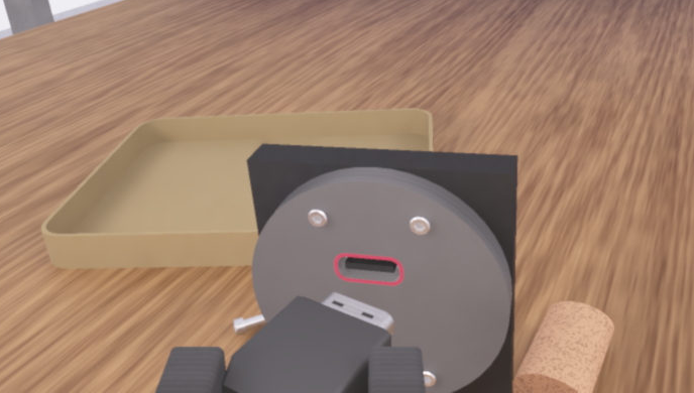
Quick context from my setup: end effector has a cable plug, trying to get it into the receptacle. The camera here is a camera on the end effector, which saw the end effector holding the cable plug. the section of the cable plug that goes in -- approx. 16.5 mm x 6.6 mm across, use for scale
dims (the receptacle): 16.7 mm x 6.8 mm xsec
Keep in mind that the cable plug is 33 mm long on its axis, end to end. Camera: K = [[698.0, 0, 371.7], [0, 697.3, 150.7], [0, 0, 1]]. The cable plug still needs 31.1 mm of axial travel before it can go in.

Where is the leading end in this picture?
[360, 313]
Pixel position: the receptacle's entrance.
[368, 269]
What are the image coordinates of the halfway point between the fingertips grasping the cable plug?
[298, 375]
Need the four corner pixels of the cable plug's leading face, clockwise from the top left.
[328, 288], [394, 314], [394, 339], [329, 312]
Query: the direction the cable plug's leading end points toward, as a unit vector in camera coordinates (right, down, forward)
[0.52, -0.39, 0.76]
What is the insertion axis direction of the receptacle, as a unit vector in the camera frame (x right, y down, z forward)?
[0.25, -0.42, 0.87]
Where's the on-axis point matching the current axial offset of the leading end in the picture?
[332, 348]
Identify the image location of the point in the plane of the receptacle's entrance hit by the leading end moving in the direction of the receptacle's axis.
[393, 236]
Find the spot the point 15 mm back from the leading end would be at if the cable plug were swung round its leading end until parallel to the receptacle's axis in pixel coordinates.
[340, 361]
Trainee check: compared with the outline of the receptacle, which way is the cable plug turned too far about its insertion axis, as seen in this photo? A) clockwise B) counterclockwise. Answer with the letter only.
A
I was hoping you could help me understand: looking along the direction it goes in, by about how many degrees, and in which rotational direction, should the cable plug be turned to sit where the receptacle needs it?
4° counterclockwise
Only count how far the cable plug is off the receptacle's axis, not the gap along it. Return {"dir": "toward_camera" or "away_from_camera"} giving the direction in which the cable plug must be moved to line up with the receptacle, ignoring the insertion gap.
{"dir": "away_from_camera"}
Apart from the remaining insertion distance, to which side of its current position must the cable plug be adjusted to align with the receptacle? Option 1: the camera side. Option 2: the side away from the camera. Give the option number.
2
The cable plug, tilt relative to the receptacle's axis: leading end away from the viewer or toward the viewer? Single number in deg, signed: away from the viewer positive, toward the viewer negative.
-7
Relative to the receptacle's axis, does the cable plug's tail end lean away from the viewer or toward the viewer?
Away
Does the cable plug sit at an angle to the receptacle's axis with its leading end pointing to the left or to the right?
Right
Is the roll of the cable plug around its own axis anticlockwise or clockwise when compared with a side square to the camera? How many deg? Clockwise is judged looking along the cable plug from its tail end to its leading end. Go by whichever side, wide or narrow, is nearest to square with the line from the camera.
33° anticlockwise
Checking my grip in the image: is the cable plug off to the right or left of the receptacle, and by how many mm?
Right, 3 mm
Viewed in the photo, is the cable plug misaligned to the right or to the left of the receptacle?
Right
